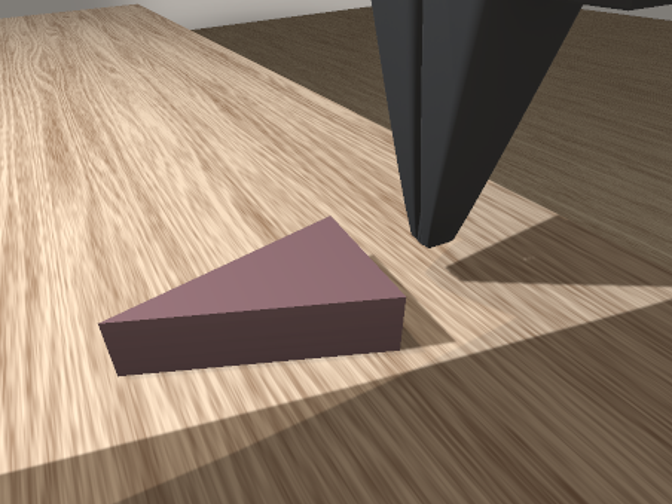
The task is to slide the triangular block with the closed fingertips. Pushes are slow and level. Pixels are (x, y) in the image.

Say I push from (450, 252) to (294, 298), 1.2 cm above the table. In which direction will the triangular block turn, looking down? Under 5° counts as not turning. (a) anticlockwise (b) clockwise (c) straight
c

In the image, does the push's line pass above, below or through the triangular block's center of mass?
Through it

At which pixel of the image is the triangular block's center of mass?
(286, 299)
